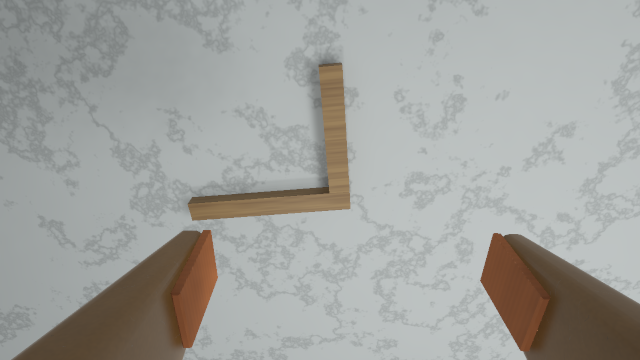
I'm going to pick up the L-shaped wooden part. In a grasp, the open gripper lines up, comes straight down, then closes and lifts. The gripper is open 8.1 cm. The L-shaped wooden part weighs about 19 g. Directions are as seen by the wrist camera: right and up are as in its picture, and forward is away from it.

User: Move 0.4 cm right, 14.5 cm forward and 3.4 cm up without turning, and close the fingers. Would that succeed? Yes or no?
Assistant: Yes

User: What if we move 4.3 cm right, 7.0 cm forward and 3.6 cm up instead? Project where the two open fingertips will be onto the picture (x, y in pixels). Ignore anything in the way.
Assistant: (343, 151) and (507, 153)

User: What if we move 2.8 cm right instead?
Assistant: (307, 254) and (577, 257)
